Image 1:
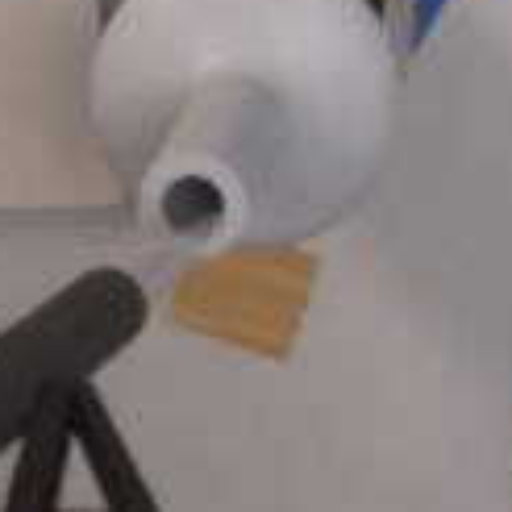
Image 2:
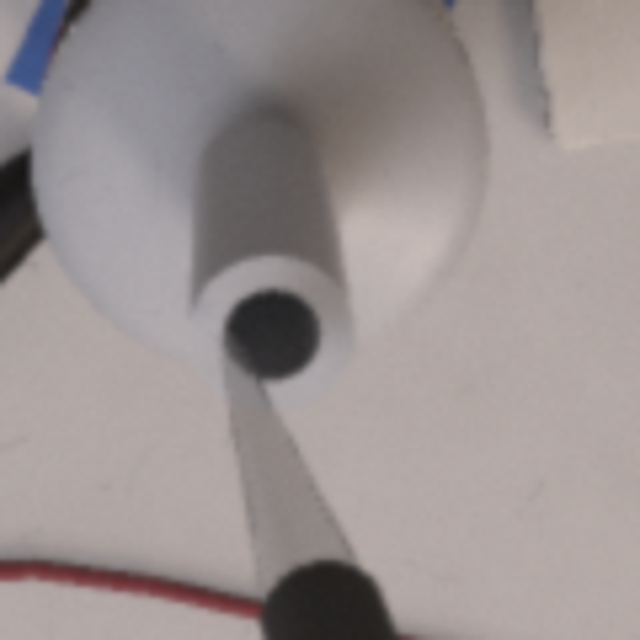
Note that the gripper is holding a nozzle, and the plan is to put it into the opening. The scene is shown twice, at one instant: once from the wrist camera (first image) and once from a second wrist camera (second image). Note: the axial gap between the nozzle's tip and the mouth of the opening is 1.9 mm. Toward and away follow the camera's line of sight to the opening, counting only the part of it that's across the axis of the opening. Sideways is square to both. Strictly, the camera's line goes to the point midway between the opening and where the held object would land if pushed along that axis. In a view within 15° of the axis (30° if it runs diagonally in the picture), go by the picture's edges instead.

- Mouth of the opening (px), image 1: (193, 206)
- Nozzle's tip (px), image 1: (221, 217)
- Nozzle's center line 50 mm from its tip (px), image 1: (85, 324)
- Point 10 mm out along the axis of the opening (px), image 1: (180, 231)
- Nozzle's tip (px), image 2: (226, 337)
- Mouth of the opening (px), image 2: (272, 335)
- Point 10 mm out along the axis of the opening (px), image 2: (275, 379)
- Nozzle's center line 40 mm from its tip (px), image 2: (314, 590)
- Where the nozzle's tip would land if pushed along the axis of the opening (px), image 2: (226, 329)
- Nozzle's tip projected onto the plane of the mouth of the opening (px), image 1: (223, 213)

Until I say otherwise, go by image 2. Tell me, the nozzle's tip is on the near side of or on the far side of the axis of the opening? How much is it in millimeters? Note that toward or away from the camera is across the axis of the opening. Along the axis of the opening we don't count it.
Near side, 1 mm

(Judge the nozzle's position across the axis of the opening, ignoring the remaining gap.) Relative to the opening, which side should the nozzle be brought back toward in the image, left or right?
Right

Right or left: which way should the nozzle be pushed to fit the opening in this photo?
It should be pushed to the right.

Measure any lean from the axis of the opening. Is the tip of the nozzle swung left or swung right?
It's swung left.

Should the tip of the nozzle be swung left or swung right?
It should be swung right.

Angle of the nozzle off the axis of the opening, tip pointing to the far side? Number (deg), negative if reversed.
-5

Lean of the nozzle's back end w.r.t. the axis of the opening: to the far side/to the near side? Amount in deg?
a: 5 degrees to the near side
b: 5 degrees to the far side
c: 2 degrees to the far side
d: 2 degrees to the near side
b

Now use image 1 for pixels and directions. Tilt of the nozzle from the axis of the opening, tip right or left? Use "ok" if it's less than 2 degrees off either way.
Right

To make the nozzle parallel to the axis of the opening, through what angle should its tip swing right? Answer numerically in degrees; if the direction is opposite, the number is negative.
-9
